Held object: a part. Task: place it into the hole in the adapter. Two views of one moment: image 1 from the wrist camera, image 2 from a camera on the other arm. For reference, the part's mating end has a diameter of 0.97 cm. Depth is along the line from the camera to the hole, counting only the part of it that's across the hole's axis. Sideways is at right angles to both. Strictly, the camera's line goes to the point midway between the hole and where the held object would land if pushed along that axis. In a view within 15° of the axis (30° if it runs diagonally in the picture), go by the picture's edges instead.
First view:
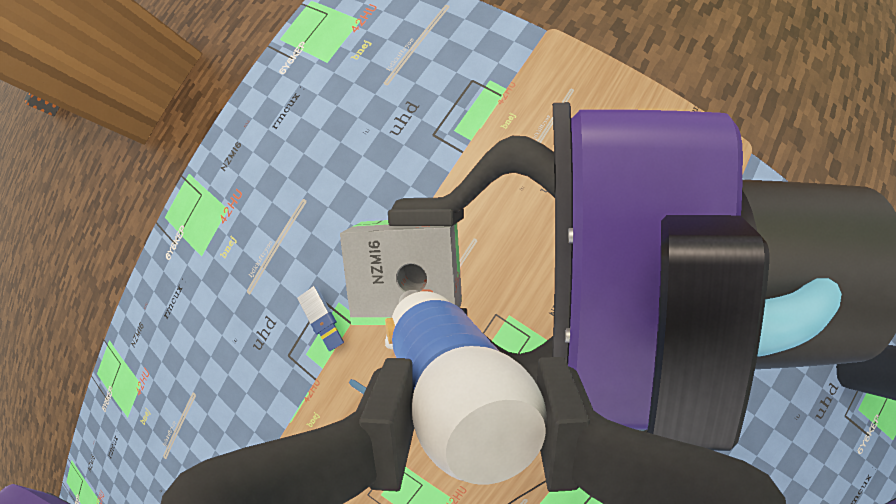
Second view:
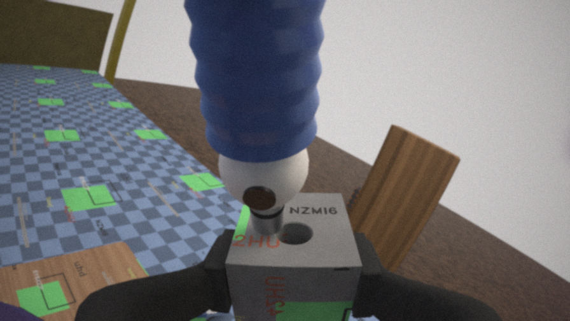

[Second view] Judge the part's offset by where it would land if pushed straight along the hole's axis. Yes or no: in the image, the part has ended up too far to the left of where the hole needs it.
Yes
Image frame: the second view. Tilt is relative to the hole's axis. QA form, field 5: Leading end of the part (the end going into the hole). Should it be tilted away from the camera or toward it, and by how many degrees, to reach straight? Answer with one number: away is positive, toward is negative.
-21°
